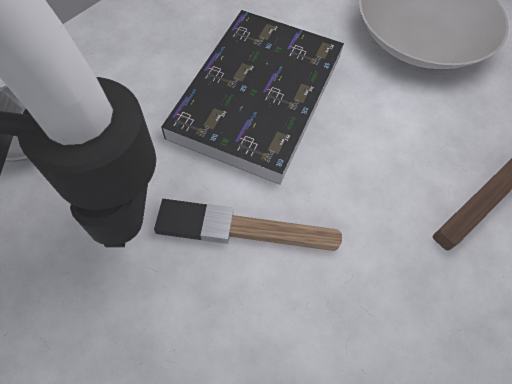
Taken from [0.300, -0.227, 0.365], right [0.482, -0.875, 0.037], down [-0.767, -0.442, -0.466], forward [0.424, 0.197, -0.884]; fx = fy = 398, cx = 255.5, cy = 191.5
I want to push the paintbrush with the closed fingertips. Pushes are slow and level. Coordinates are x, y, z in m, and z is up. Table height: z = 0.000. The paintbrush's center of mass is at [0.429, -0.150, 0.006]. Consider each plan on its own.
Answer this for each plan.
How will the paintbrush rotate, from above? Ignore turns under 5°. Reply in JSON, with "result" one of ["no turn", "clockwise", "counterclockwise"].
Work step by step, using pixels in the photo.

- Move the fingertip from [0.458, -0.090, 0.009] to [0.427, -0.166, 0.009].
Center of mass: [236, 226]
Path: [200, 176] to [250, 235]
Looking along the push, its line passes 0.004 m left of the center of mass.
That leaves almost no lever to turn it.
Answer: {"result": "no turn"}

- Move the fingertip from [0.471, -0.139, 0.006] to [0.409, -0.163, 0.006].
Center of mass: [236, 226]
Path: [248, 189] to [238, 250]
Looking along the push, its line passes 0.005 m left of the center of mass.
Pushing on the left turns it clockwise.
Answer: {"result": "clockwise"}

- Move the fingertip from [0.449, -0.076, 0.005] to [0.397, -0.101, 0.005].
Center of mass: [236, 226]
Path: [185, 179] to [176, 231]
Looking along the push, its line passes 0.058 m right of the center of mass.
Pushing on the right turns it counterclockwise.
Answer: {"result": "counterclockwise"}
